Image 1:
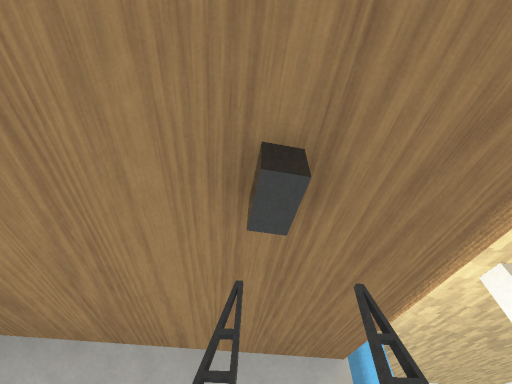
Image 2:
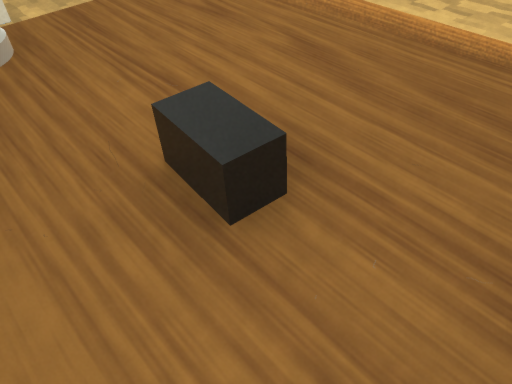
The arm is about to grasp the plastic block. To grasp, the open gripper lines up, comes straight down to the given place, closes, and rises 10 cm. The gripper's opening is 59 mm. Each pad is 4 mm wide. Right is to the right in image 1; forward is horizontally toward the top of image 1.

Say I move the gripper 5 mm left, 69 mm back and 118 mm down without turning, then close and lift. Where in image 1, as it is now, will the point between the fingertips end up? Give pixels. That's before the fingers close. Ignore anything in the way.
(275, 213)

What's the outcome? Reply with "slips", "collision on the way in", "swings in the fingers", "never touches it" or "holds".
slips

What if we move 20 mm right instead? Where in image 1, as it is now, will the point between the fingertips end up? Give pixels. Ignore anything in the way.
(336, 285)

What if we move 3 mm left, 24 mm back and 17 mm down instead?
(286, 276)

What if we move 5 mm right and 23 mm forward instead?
(316, 259)

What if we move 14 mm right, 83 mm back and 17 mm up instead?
(306, 365)
